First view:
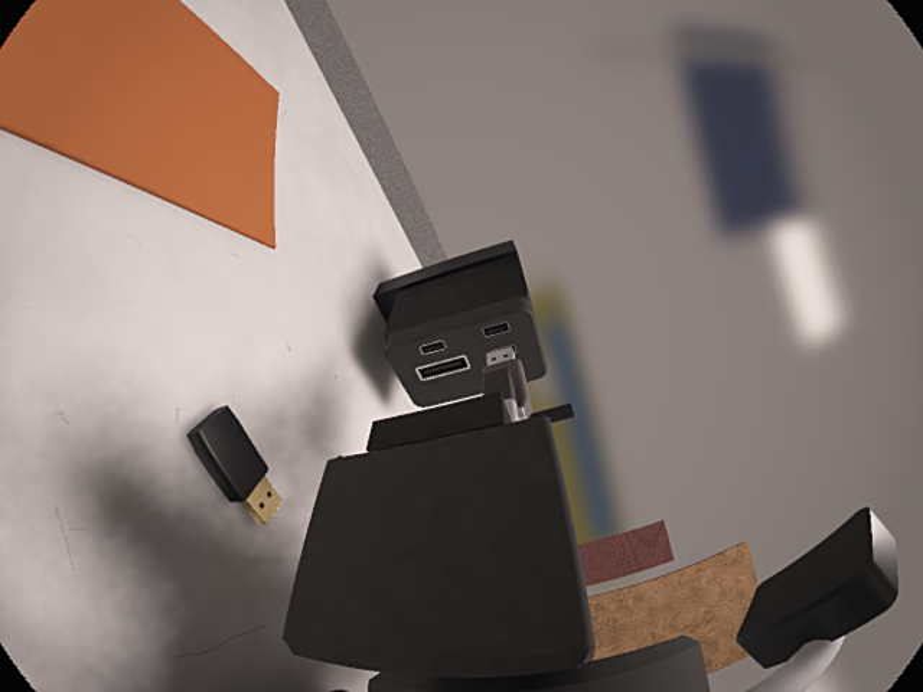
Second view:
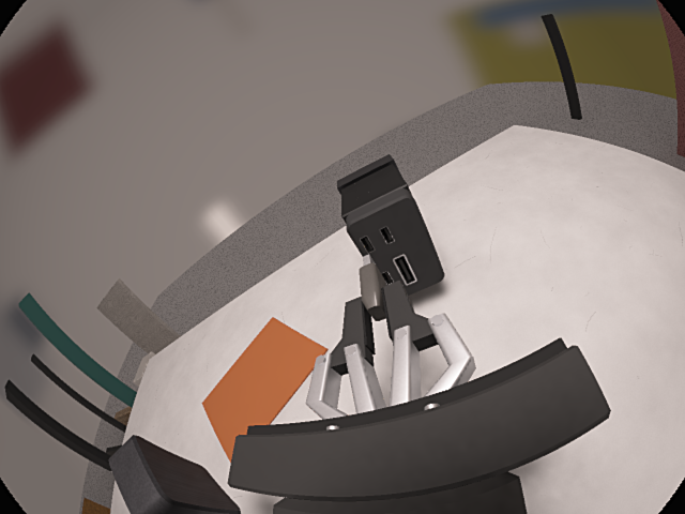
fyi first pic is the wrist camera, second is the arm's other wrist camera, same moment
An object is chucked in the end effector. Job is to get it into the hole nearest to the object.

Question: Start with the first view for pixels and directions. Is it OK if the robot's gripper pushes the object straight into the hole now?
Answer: Yes. It's lined up and straight, so guide it straight in.
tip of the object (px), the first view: (500, 353)
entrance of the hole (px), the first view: (496, 329)
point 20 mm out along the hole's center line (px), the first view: (499, 353)
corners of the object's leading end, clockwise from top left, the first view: (485, 353), (511, 346), (514, 353), (488, 360)
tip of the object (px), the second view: (370, 262)
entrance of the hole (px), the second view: (367, 244)
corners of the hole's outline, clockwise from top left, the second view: (360, 239), (366, 236), (374, 249), (368, 252)
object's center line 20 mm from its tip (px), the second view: (373, 284)
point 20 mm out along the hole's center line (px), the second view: (370, 262)
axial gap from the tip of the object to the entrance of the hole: 20.0 mm
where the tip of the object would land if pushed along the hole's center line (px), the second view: (367, 244)
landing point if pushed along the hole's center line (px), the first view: (496, 329)
